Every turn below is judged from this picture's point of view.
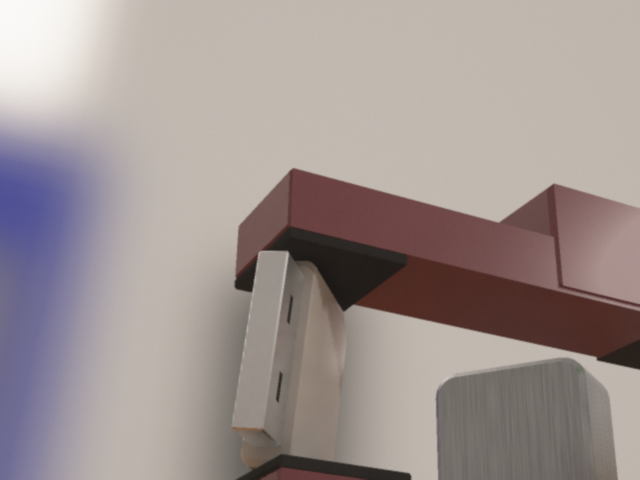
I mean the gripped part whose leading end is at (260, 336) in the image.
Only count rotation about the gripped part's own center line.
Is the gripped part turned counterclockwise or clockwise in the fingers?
clockwise
